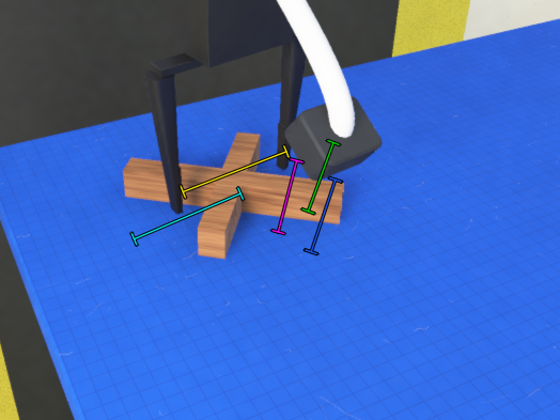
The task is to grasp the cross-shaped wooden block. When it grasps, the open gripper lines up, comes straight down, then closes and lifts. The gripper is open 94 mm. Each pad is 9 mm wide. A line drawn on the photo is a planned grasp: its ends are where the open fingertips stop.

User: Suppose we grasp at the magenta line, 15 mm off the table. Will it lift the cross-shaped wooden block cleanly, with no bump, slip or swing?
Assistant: Yes
